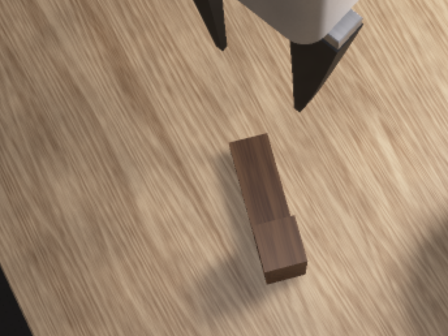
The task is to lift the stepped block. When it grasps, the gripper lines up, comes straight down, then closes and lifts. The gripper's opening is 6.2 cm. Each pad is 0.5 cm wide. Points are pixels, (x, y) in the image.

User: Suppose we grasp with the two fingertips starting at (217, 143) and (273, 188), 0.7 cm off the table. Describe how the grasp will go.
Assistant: A finger hits the stepped block on the way in.
